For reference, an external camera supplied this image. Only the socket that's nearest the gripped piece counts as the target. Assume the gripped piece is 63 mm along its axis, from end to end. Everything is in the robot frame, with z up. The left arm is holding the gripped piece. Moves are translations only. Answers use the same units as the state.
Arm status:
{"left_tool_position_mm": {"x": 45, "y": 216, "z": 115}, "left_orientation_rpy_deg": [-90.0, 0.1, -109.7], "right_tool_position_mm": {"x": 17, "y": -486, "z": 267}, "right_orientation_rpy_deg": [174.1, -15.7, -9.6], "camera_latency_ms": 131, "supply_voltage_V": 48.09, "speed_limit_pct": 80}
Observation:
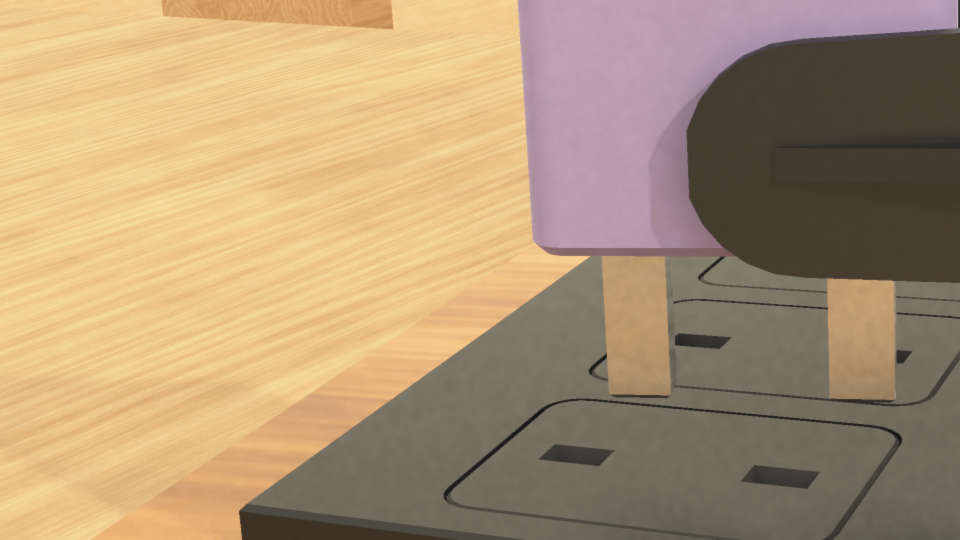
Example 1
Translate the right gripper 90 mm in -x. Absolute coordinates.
{"x": -73, "y": -486, "z": 267}
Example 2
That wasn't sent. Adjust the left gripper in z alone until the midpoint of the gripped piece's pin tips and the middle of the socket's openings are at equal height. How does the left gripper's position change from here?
{"x": 0, "y": 0, "z": -8}
